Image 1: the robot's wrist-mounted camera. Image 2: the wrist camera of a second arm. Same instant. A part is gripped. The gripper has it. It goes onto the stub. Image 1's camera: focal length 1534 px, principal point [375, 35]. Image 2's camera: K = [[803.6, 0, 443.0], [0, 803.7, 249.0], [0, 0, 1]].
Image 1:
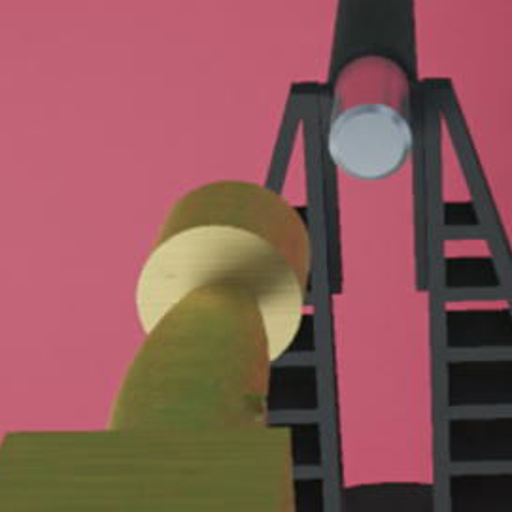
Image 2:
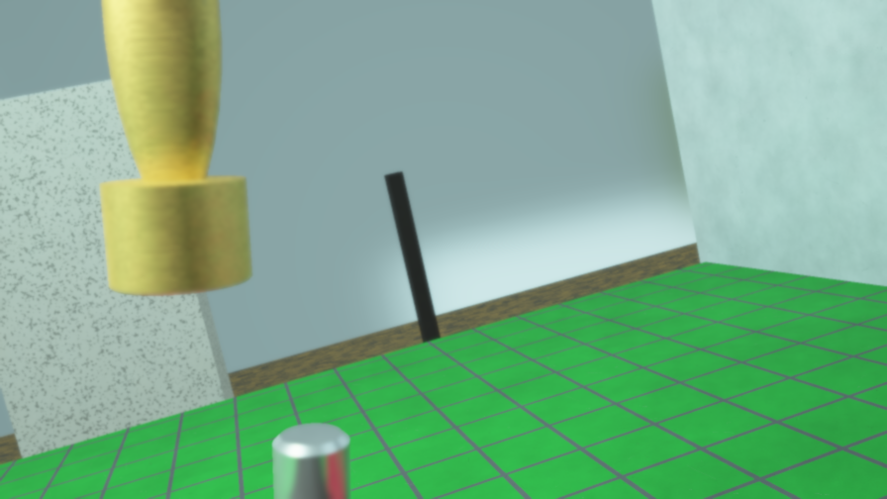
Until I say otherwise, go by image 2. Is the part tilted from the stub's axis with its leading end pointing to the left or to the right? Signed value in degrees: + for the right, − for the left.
2
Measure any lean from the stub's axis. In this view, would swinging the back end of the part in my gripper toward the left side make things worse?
Yes
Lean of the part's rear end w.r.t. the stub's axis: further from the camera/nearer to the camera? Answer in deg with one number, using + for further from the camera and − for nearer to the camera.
0
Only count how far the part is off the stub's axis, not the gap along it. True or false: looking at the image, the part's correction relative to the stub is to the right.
True
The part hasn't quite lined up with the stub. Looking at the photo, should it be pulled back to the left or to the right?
It should be pulled back to the right.
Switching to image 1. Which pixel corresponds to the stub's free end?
[370, 145]
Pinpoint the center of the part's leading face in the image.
[234, 250]
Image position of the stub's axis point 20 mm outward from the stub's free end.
[367, 200]
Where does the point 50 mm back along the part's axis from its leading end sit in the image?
[166, 481]
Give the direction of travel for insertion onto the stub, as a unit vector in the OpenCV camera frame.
[0.01, -0.27, 0.96]
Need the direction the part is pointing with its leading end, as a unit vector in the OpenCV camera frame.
[0.04, -0.29, 0.96]
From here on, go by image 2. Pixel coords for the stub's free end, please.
[311, 434]
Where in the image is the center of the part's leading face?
[182, 281]
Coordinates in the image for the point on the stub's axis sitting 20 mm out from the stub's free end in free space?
[308, 301]
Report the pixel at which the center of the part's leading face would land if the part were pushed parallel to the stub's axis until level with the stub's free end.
[190, 446]
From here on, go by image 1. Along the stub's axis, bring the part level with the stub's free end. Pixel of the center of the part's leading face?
[251, 179]
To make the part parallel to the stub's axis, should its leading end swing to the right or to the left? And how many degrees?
Left, 1°
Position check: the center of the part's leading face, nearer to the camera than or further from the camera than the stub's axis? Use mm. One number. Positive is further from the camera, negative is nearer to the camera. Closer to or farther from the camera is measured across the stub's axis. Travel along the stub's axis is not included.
7
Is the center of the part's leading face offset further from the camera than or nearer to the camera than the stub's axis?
Further
